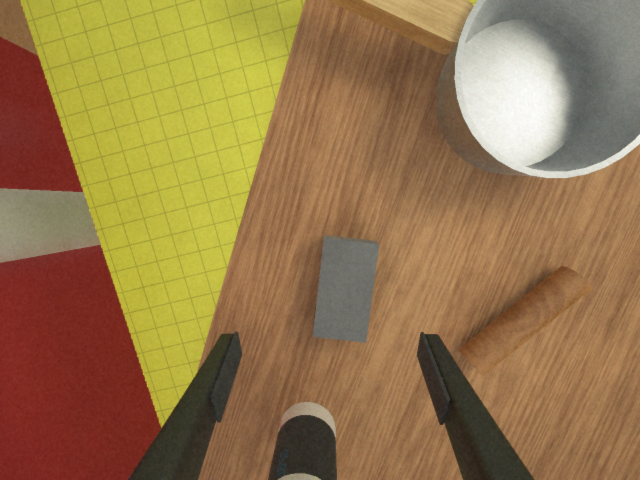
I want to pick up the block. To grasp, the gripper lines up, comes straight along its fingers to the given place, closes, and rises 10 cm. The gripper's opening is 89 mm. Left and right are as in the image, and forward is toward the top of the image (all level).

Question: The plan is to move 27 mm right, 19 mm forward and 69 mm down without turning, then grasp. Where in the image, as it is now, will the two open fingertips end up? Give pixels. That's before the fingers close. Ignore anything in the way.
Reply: (303, 274) and (428, 274)

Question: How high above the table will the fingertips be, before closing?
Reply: 11 mm

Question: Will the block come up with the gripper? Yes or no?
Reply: Yes
